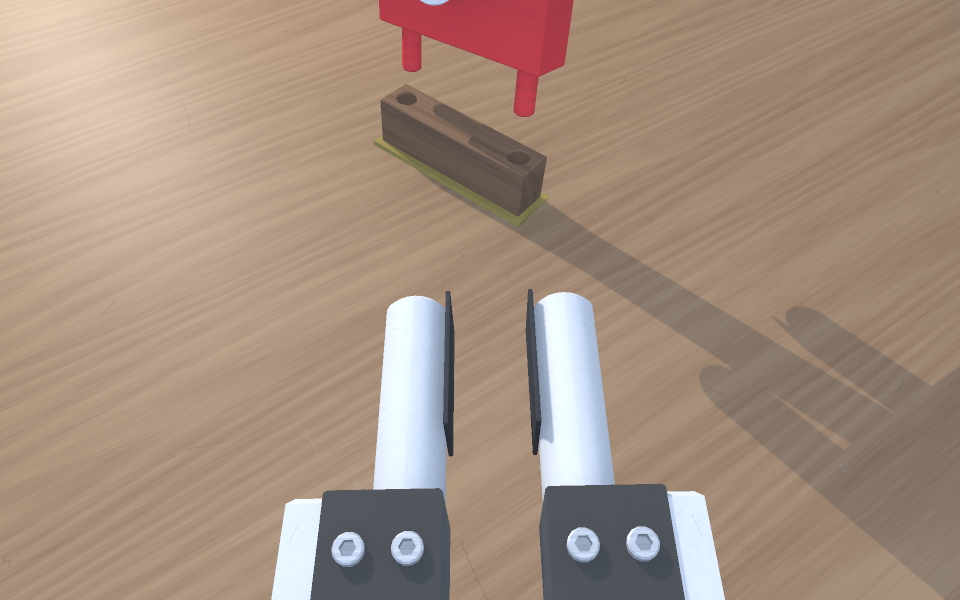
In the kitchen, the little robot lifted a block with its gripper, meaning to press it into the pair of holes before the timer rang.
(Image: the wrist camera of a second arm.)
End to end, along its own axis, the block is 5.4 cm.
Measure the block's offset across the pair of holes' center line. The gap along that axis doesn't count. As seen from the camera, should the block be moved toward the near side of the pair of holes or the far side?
near

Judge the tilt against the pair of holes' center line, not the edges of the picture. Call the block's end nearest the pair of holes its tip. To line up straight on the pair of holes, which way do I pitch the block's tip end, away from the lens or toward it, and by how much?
Away from the lens, 11°

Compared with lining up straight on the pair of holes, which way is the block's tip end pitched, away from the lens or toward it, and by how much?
Toward the lens, 11°

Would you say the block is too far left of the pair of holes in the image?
No

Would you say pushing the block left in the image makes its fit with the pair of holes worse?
No

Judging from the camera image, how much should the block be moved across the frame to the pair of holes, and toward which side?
0.8 mm toward the left

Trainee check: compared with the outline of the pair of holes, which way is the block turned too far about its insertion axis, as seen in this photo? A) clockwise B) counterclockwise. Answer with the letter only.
A
